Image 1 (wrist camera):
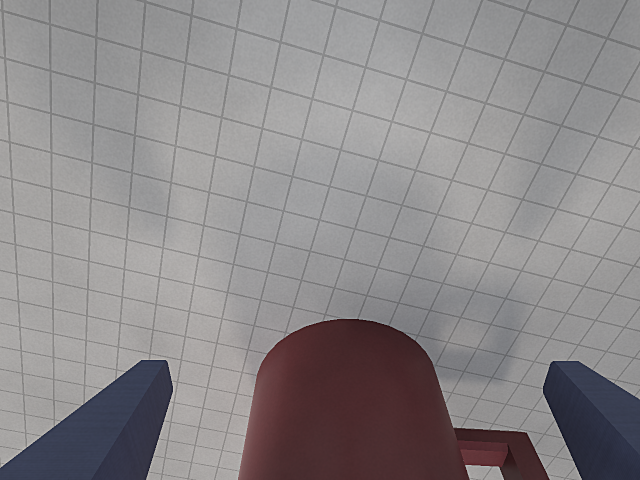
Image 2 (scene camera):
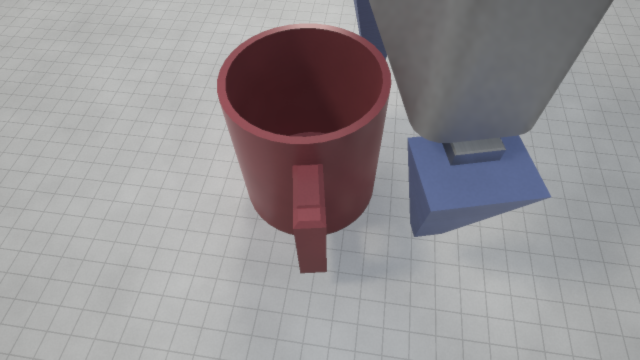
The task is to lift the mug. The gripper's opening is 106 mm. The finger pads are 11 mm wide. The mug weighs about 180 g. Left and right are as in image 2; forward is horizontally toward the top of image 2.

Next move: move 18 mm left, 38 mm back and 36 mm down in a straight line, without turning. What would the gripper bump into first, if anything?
The mug
